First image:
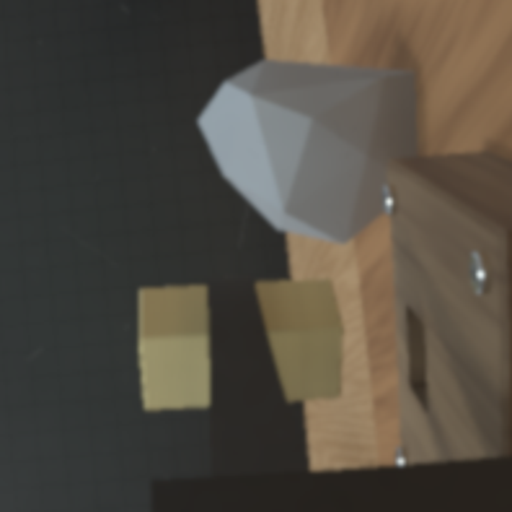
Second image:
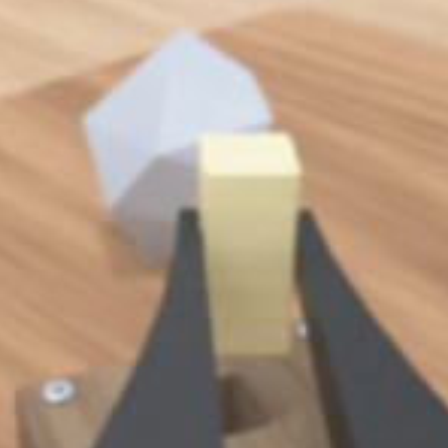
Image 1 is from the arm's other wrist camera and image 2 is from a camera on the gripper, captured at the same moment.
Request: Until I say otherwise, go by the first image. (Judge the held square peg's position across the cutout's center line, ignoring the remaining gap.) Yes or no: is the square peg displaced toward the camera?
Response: Yes
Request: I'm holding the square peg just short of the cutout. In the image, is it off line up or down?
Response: up
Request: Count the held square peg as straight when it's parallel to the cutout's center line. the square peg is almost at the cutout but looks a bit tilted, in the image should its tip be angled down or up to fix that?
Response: its tip should be angled up.
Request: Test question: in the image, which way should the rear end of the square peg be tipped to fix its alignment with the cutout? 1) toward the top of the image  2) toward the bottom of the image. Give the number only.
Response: 2
